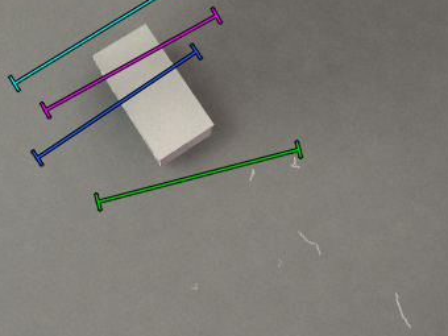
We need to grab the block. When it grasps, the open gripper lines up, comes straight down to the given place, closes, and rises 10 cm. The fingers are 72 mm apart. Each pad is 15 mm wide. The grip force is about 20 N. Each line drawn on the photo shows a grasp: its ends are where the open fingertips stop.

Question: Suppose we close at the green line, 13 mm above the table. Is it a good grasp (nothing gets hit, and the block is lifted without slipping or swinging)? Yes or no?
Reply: No
